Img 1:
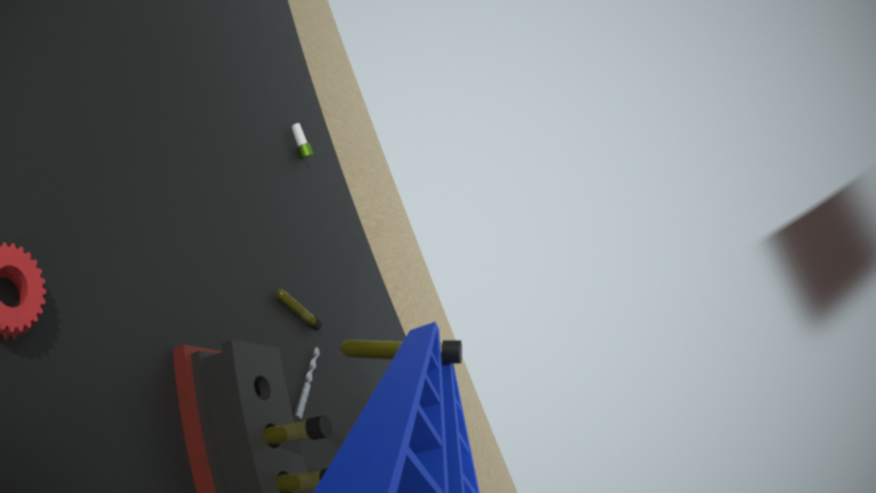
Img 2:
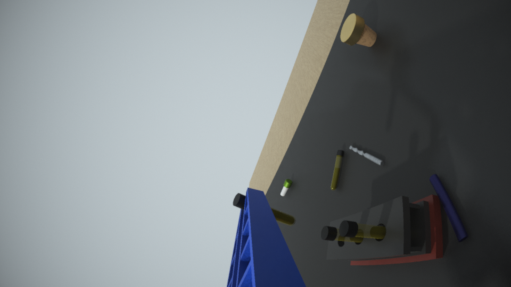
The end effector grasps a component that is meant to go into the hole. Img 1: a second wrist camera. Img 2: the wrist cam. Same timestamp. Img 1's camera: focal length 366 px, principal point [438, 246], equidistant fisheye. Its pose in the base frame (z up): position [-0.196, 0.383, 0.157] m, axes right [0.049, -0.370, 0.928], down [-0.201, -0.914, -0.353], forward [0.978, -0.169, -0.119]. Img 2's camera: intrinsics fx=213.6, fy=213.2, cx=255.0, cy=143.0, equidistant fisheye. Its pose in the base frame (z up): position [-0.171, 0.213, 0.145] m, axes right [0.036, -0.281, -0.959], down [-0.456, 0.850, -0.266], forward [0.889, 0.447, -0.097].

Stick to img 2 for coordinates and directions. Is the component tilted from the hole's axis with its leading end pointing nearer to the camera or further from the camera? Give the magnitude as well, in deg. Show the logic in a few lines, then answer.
If it were straight, the component would be seen about 69° from end-on
It's seen about 52° from end-on
Its back end leans 69 - 52 = 17° nearer to the camera, so its leading end points further from the camera
So: Further, 17°

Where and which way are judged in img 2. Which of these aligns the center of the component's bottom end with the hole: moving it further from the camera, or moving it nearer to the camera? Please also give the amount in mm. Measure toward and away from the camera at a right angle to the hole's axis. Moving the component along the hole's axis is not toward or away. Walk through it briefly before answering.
Img 2: leading end at [294, 221], hole at [341, 239]
Img 1: leading end at [340, 348], hole at [262, 387]
Let g be the gap along the axis, d the offset away from img 2's camera, and s the offset downward in img 2
s ≈ -9.1 mm
In img 2 it looks 40.3 mm out along the axis: 0.83 g + 0.56 d + 0.02 s = 40.3
In img 1 it looks -8.3 mm across the axis (down is positive): -0.94 d - 0.34 s = -8.3
Solving: g = 40.6 mm, d = 12.1 mm
So: Nearer, 12.1 mm

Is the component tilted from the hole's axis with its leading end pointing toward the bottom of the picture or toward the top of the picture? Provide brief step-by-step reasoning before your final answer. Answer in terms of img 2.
Leading end at [294, 221]
50 mm back along its center line: [241, 201]
If it were straight, that would be at [234, 208]
The difference has a component of 8.0 px toward the top of the picture
At about 1.33 px/mm, that's 8.0 / 1.33 = 6.0 mm
Its back end leans asin(6.0 / 50) = 7° that way, so its leading end points toward the bottom of the picture
So: Down
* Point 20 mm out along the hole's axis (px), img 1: [295, 379]
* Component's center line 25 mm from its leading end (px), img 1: [393, 350]
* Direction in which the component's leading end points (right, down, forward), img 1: [-0.98, 0.04, 0.18]
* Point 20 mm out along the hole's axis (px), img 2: [321, 237]
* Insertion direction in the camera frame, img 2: [0.96, 0.27, 0.10]
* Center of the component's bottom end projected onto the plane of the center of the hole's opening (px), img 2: [336, 228]
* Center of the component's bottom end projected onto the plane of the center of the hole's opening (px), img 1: [273, 368]
